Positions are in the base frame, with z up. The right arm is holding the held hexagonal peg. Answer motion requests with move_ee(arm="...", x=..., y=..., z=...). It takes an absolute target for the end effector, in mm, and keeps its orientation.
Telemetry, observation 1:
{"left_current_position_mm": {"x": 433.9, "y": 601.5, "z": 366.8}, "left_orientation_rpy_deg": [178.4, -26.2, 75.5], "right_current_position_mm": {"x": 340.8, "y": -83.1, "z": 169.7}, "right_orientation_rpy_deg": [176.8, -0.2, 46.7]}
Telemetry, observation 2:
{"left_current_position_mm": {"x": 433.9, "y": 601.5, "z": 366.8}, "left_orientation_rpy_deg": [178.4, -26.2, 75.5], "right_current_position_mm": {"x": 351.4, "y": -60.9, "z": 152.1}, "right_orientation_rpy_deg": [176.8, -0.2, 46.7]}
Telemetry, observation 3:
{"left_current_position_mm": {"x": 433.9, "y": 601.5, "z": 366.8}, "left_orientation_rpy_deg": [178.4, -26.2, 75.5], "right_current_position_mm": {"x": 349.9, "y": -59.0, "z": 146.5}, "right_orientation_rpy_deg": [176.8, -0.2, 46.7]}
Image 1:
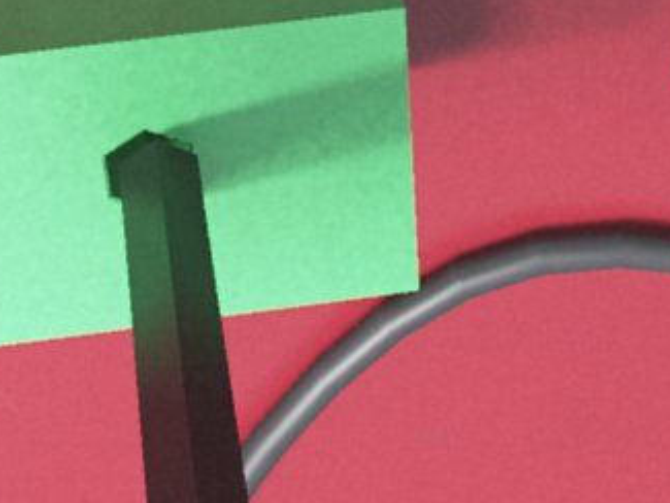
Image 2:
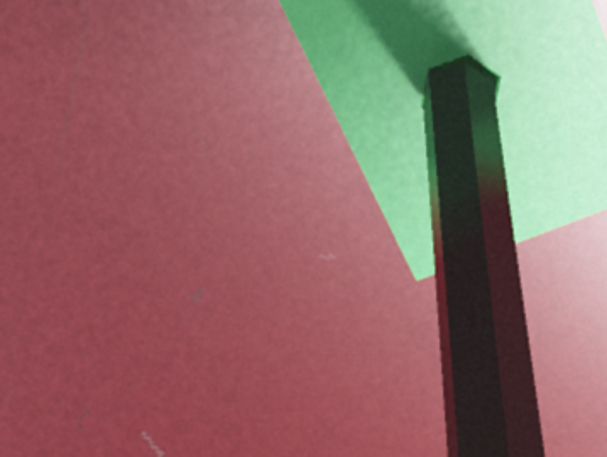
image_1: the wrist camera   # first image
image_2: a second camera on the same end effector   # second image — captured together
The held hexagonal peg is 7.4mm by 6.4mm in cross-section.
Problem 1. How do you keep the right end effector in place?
move_ee(arm="right", x=349.9, y=-59.0, z=146.5)
